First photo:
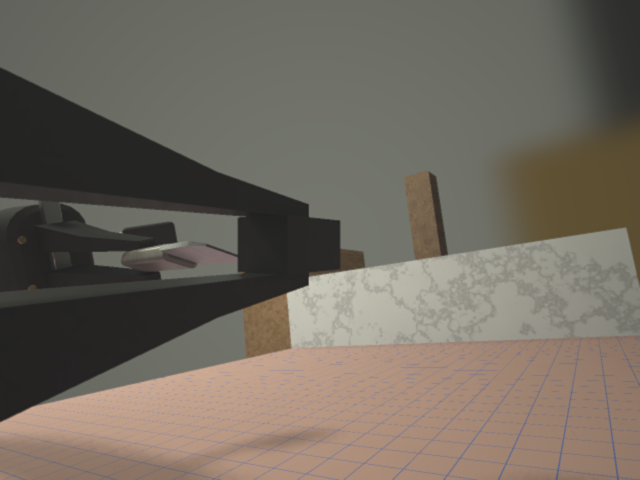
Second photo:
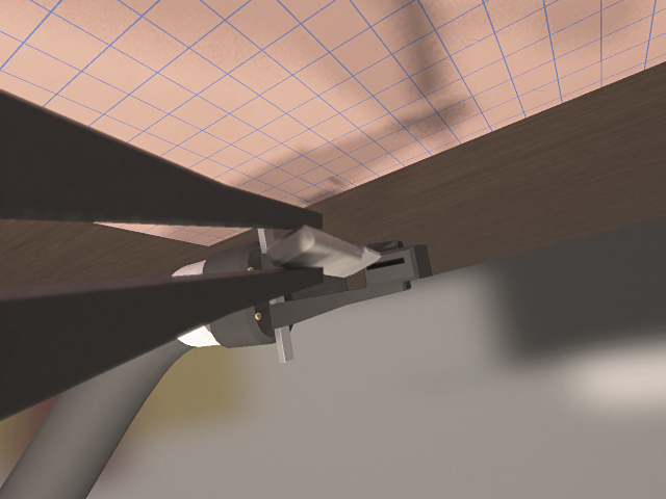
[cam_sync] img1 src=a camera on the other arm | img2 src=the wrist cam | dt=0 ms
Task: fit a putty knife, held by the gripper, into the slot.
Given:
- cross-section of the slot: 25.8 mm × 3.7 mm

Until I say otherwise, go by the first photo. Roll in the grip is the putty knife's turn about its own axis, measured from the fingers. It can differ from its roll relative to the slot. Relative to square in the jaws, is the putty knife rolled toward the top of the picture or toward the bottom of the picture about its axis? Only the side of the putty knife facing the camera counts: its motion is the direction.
Up
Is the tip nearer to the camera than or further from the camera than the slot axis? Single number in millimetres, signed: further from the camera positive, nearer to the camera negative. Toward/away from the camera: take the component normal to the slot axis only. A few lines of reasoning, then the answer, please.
The first photo: tip at (222, 250), slot at (262, 250)
The second photo: tip at (365, 266), slot at (384, 263)
Let g be the gap along the axis, d the offset away from the first photo's camera, and s the offset downward in the first photo
s ≈ 0.2 mm
In the first photo it looks 16.9 mm out along the axis: 0.76 g - 0.65 d = 16.9
In the second photo it looks 11.4 mm out along the axis: 0.42 g - 0.9 d + 0.1 s = 11.4
Solving: g = 19.0 mm, d = -3.8 mm
So: -3.8
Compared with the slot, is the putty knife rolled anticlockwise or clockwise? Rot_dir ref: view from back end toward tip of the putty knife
Anticlockwise
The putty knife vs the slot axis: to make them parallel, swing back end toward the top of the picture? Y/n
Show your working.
Tip at (222, 250)
50 mm back along its center line: (172, 257)
If it were straight, that would be at (150, 249)
The difference has a component of 7.3 px toward the bottom of the picture
At about 1.98 px/mm, that's 7.3 / 1.98 = 3.7 mm
Its back end leans asin(3.7 / 50) = 4° that way, so its tip points toward the top of the picture
So: Yes
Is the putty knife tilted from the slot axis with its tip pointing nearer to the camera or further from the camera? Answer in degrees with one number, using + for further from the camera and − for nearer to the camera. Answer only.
-14
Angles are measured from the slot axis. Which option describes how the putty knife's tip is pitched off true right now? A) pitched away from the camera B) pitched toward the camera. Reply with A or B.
B
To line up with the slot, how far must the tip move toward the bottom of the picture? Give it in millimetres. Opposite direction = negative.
-0.2
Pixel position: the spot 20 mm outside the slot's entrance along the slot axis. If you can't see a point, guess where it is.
(227, 250)
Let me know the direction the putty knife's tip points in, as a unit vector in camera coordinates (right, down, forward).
[0.69, -0.08, -0.72]
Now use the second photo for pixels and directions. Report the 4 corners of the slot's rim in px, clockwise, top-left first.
(365, 264), (403, 257), (404, 263), (366, 270)
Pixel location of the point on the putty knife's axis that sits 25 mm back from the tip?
(352, 262)
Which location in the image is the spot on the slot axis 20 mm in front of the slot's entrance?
(369, 265)
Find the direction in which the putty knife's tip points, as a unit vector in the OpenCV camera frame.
[0.34, 0.10, 0.94]
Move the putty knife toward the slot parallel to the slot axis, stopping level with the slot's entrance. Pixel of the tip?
(379, 264)
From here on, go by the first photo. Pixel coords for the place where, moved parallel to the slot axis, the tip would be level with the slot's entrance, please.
(256, 251)
